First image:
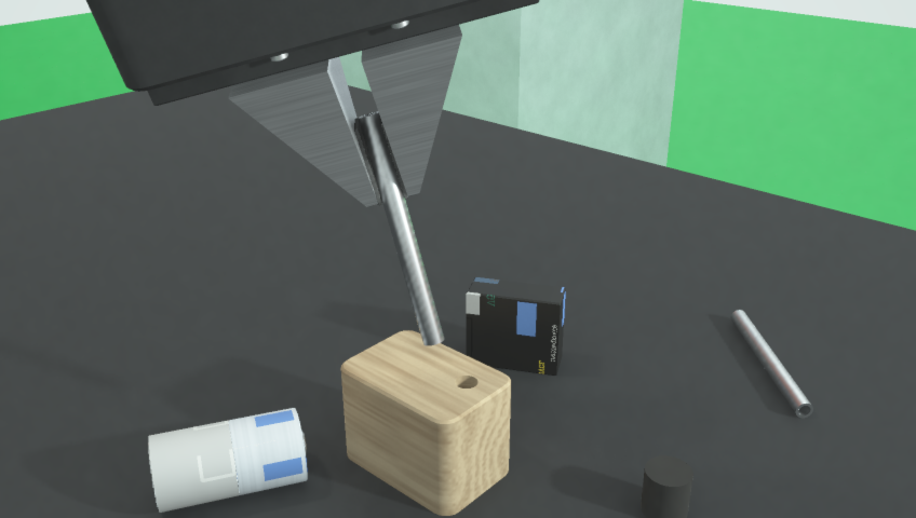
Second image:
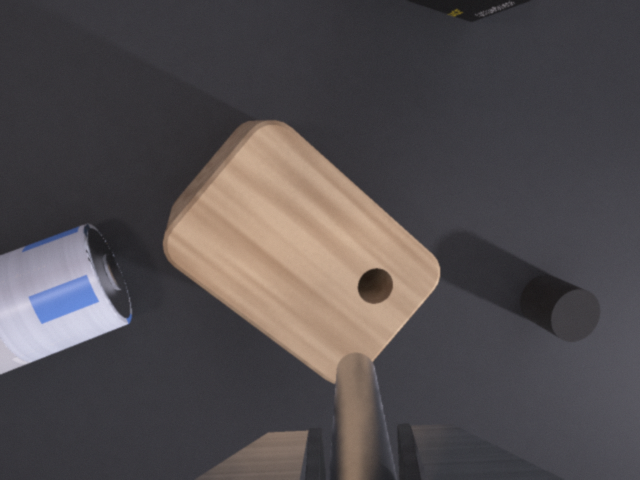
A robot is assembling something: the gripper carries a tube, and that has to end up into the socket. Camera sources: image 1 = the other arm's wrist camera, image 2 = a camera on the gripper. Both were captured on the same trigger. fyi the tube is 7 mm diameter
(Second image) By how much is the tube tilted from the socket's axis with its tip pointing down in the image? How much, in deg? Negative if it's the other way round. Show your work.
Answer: Tip at (355, 371)
30 mm back along its center line: (359, 430)
If it were straight, that would be at (417, 467)
The difference has a component of 38.0 px up in the image
At about 6.96 px/mm, that's 38.0 / 6.96 = 5.5 mm
Its back end leans asin(5.5 / 30) = 11° that way, so its tip points down in the image
Answer: +11

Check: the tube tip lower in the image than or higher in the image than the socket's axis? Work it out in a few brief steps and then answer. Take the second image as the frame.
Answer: Tip at (355, 371), socket at (375, 286)
Gap along the axis ≈ 21.8 mm
Pushed straight in, it lands at (328, 329)
Its miss has a component of 40.6 px down in the image
Scale that way ≈ 4.38 px/mm
Offset = 40.6 / 4.38 = 9.3 mm
Answer: Lower

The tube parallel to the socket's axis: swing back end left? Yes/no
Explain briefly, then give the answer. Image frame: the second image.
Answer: Tip at (355, 371)
30 mm back along its center line: (359, 430)
If it were straight, that would be at (417, 467)
The difference has a component of 55.6 px left
At about 7.39 px/mm, that's 55.6 / 7.39 = 7.5 mm
Its back end leans asin(7.5 / 30) = 14° that way, so its tip points right
Answer: No
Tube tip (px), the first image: (433, 341)
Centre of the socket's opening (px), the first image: (466, 382)
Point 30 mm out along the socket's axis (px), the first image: (466, 305)
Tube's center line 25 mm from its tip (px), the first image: (413, 269)
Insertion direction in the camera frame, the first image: [0.00, 0.90, 0.43]
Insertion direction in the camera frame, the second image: [-0.21, -0.20, 0.96]
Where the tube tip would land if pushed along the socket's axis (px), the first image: (435, 397)
